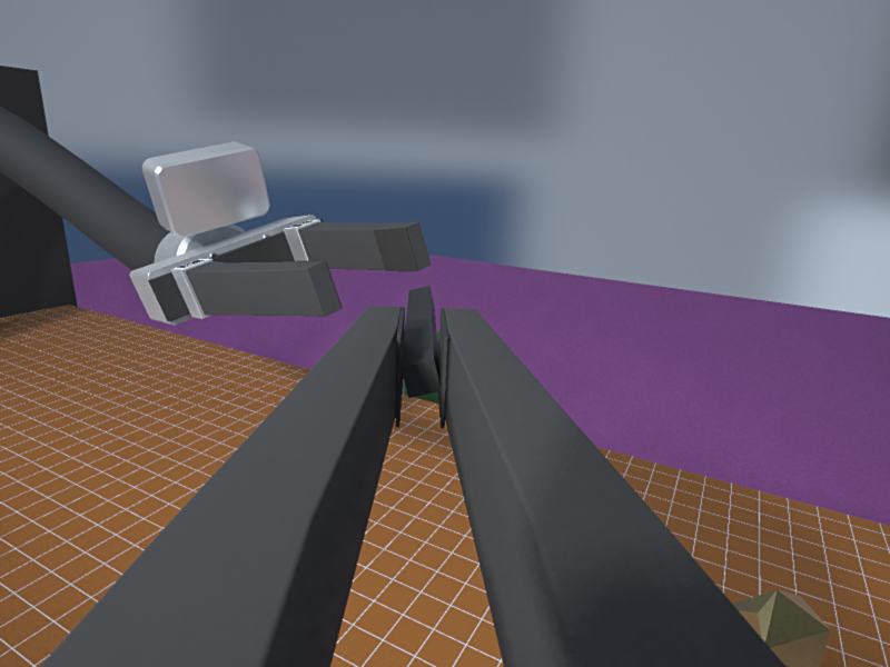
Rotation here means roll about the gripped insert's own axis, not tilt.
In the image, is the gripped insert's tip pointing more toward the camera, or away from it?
away
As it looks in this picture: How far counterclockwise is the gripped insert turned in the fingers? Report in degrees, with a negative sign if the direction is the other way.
15
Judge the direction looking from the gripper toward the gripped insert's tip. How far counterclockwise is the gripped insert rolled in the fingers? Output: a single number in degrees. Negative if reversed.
15
